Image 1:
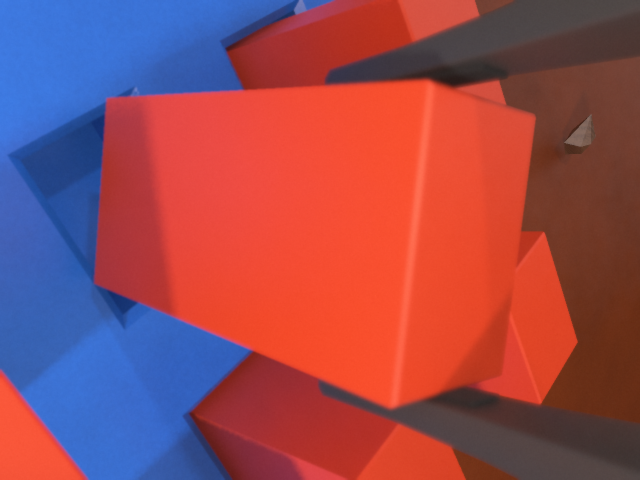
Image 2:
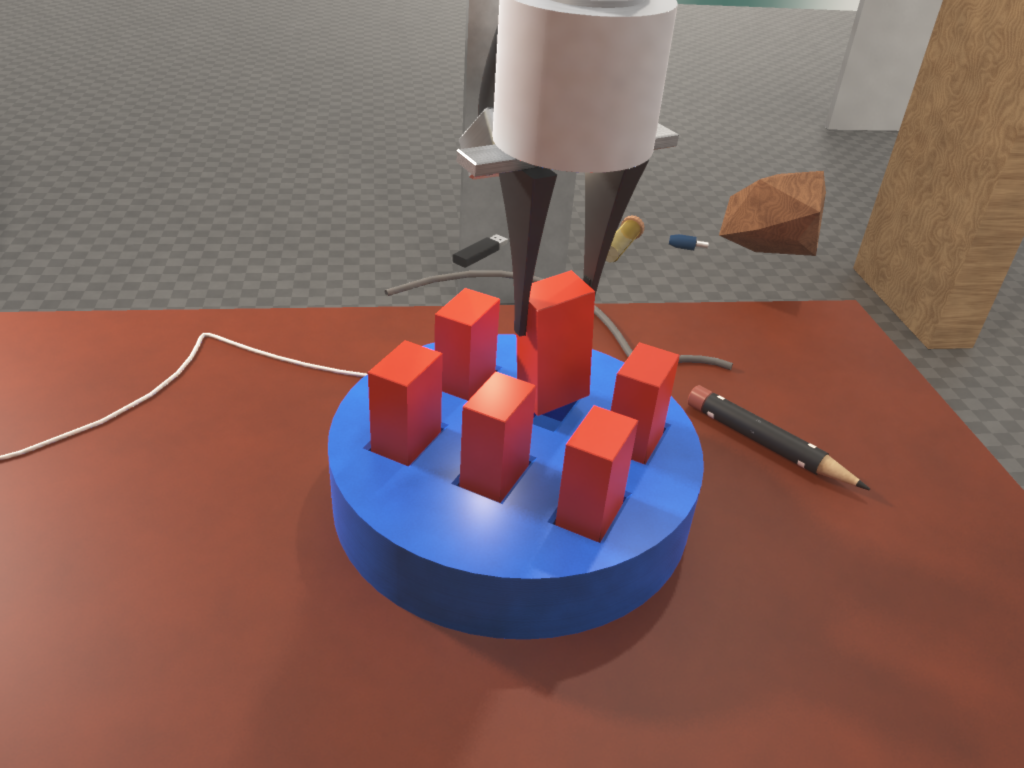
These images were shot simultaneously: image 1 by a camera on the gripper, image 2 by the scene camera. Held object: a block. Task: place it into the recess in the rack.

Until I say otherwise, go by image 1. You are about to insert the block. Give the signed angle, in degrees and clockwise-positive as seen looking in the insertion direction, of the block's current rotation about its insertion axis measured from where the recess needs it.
+34°

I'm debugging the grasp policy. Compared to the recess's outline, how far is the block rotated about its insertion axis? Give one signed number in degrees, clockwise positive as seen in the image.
34°

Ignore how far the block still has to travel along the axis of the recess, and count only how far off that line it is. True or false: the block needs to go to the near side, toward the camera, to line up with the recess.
True

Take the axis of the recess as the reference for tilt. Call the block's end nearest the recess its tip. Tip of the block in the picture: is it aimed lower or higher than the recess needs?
higher

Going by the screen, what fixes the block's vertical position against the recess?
Bring it lower
